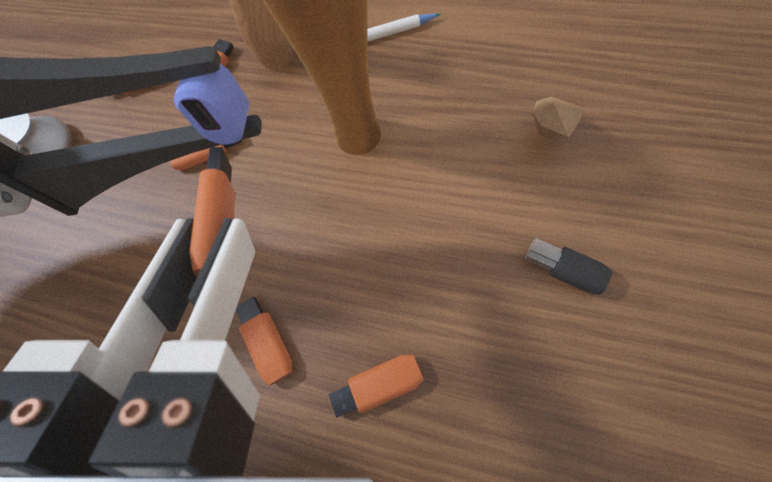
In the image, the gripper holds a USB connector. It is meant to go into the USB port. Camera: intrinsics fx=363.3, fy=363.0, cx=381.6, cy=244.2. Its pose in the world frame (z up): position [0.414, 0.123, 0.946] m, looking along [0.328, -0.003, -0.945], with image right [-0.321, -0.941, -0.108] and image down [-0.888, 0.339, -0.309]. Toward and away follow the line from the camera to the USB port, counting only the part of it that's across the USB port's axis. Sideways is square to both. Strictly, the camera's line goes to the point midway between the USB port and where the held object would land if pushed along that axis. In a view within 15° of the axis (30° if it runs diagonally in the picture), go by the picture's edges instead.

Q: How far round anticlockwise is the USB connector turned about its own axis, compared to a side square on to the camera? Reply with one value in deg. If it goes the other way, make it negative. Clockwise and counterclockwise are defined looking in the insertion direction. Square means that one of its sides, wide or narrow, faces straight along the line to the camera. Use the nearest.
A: 20.7
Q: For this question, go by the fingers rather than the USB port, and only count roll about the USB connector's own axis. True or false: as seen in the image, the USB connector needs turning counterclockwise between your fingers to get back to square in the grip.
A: True
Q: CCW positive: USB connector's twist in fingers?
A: -4.6°
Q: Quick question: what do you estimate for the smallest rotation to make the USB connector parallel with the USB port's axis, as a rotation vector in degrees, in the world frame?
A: [-2, -2, -10]
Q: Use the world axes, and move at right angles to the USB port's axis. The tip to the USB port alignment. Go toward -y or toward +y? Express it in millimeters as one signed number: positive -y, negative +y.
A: 0
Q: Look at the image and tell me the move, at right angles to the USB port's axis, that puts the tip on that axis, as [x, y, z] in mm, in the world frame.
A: [1.5, 0.4, 14.3]
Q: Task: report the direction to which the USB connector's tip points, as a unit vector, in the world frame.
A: [0.97, -0.19, -0.14]
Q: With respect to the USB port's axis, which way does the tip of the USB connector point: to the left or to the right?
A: Left
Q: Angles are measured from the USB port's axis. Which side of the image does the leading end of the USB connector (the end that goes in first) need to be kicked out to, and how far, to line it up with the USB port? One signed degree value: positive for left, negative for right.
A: -5.8°
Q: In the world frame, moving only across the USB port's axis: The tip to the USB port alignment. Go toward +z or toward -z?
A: +z
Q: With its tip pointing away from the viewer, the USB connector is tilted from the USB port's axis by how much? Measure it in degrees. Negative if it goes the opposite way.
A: 8.2
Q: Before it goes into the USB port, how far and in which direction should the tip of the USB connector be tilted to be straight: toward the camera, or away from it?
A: 8.2° toward the camera
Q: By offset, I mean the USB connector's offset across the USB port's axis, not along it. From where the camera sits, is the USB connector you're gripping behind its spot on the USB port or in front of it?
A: Behind
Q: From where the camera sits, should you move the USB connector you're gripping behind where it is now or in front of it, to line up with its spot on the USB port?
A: In front
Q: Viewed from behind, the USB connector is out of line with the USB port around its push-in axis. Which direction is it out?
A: Clockwise
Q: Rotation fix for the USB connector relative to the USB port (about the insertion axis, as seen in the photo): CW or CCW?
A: CCW
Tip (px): (221, 157)
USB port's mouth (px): (201, 115)
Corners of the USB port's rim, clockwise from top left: (183, 102), (197, 101), (218, 127), (206, 128)
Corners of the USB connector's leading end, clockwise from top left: (209, 146), (222, 146), (232, 167), (220, 168)
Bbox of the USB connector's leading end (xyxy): [209, 146, 232, 168]
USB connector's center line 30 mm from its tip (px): (214, 227)
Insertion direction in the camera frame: [0.04, -0.92, 0.39]
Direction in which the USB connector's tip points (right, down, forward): [-0.12, -0.89, 0.45]
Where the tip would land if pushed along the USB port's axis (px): (225, 142)
